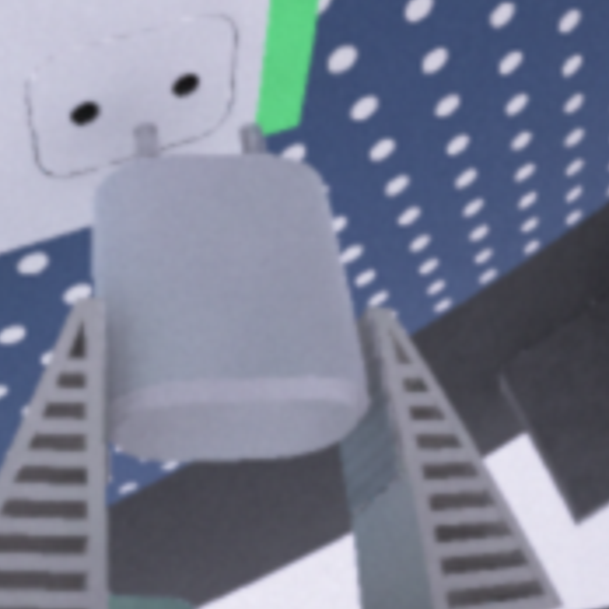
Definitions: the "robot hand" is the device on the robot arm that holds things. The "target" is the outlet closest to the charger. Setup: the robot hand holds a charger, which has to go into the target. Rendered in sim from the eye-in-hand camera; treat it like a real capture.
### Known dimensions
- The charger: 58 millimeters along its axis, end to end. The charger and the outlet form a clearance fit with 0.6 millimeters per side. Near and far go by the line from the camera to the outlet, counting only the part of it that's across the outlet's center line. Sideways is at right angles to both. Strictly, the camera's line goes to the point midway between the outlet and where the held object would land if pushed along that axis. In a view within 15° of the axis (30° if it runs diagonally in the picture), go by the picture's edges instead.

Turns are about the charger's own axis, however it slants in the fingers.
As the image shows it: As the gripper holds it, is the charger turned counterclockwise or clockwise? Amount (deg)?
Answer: counterclockwise, 6 degrees
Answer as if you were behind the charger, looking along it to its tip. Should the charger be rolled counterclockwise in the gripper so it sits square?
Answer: no
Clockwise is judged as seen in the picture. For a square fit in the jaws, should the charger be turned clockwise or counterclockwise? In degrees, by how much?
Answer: clockwise, 6 degrees
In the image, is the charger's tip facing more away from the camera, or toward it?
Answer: away
